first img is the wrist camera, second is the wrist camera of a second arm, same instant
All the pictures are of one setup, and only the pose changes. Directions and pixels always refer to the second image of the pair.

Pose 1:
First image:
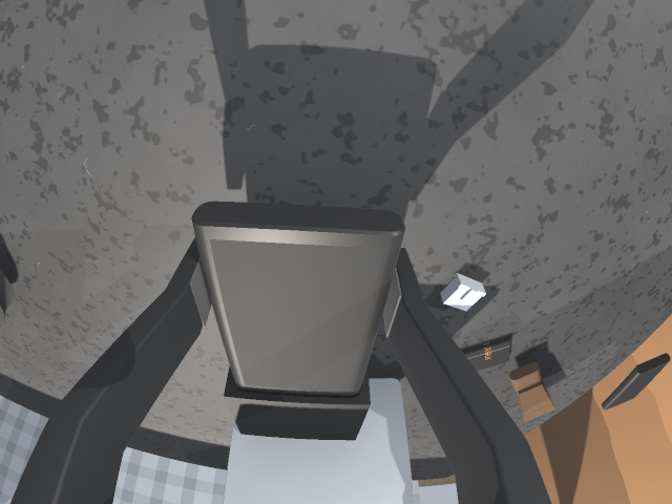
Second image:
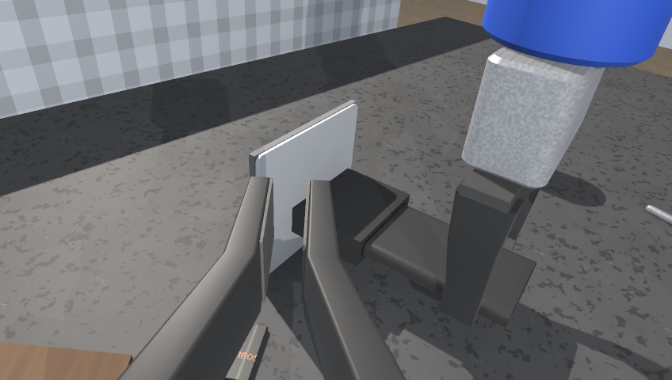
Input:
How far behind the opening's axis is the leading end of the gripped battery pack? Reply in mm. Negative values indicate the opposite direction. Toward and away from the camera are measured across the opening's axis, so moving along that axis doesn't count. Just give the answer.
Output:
0.0
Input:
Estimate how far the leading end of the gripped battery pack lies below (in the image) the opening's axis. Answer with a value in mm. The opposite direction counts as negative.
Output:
0.0
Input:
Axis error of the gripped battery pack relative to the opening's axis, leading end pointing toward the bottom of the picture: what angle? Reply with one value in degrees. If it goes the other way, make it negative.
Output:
0
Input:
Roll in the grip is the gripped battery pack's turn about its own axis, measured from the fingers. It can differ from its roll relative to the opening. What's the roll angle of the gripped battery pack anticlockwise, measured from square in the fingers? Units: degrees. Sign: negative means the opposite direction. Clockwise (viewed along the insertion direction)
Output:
0

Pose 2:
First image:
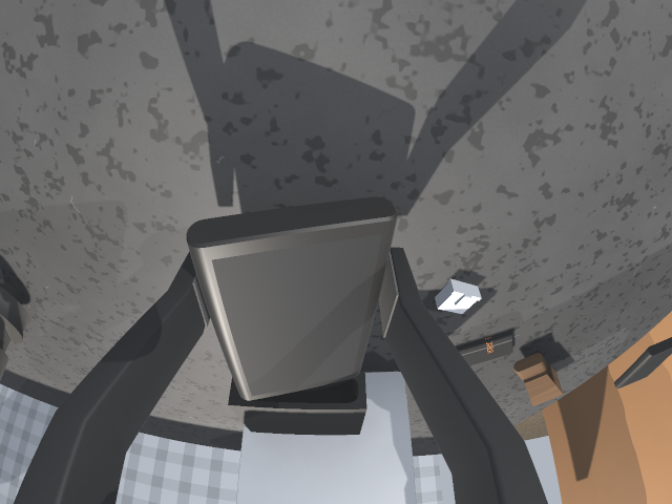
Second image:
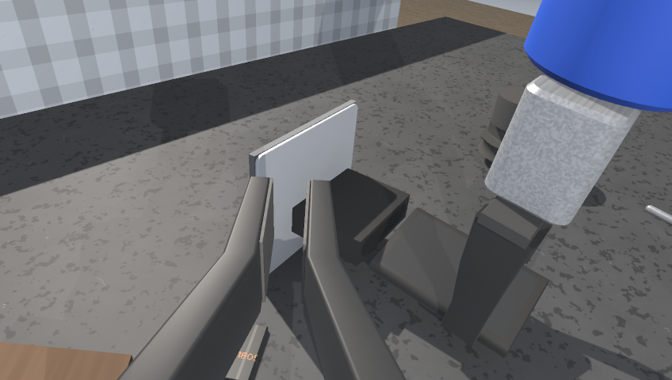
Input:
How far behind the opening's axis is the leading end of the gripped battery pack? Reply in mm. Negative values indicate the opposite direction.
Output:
-0.5
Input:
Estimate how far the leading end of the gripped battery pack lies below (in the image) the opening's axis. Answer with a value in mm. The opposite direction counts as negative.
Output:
2.7
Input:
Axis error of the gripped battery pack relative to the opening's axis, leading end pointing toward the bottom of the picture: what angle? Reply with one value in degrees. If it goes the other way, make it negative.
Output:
-5
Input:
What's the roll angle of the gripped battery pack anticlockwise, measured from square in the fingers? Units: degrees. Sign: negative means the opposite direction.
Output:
17

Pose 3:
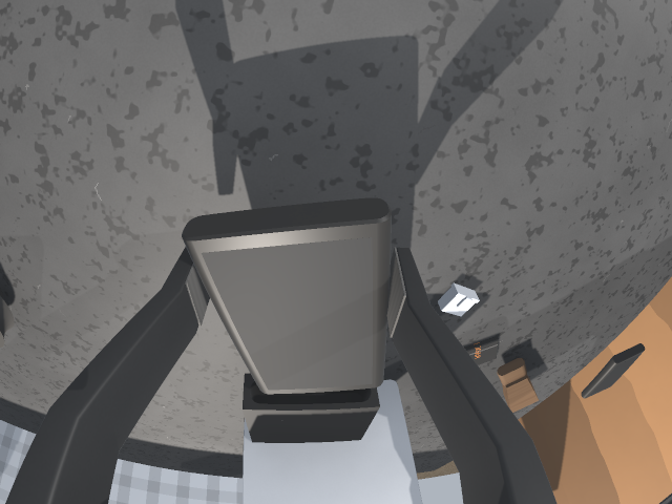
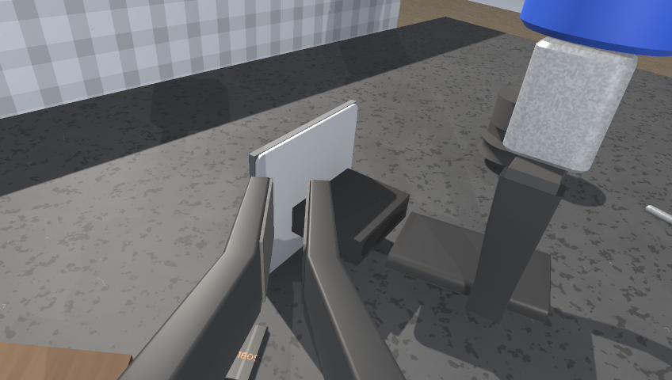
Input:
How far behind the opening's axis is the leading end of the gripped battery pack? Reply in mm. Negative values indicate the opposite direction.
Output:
-3.3
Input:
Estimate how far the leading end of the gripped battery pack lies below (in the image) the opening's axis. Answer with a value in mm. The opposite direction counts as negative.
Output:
1.6
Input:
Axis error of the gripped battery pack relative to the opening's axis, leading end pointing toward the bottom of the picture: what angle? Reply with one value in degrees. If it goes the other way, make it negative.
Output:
7
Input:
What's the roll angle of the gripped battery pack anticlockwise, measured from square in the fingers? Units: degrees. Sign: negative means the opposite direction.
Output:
2

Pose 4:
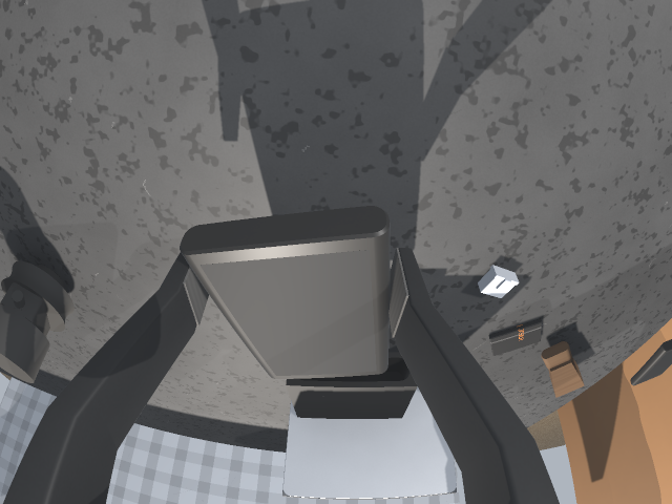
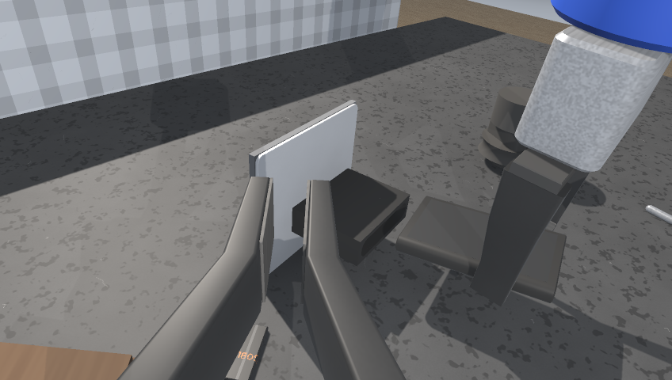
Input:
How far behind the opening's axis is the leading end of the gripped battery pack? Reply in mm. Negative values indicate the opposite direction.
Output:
6.1
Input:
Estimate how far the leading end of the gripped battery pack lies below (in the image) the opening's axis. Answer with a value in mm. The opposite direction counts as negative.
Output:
-11.5
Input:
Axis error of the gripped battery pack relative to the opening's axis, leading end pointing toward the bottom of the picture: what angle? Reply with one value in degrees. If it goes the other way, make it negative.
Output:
7
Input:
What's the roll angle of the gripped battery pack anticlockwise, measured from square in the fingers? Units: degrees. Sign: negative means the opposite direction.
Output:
1

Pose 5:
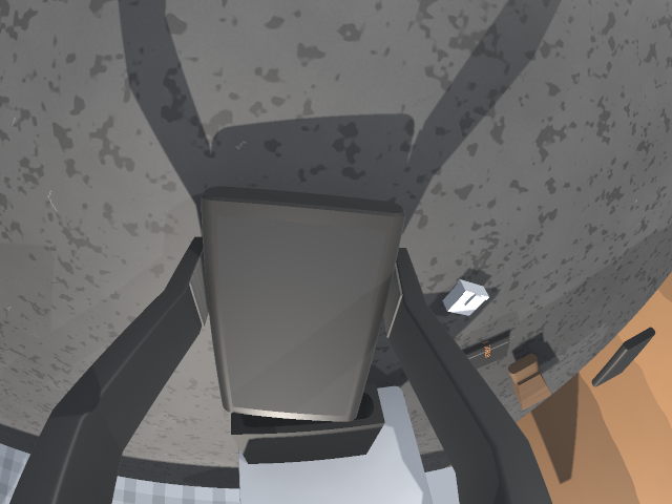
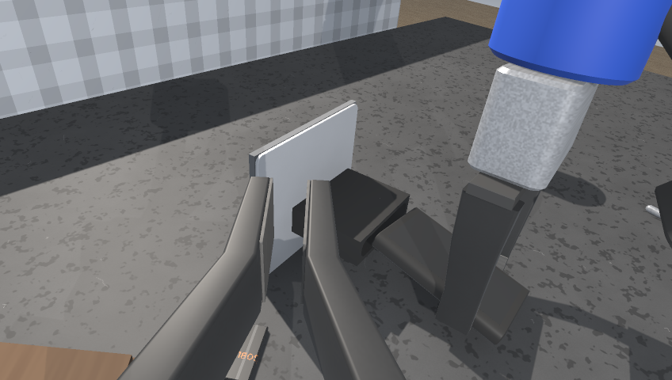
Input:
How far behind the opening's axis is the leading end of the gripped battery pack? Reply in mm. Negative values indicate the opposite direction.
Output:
5.4
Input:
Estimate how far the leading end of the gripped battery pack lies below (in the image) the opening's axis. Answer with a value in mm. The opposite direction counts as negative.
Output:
-4.9
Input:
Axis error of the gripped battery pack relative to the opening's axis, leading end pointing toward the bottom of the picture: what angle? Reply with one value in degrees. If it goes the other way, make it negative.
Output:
-13
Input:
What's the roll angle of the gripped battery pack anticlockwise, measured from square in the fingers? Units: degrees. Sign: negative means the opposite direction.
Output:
0
